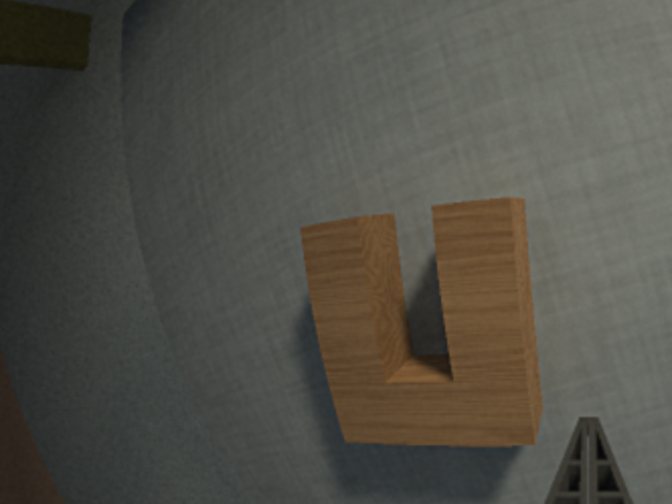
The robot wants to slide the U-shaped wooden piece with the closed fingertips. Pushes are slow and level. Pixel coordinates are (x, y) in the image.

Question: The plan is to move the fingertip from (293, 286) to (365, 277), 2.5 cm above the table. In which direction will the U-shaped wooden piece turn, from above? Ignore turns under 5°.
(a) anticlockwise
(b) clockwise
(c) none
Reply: b
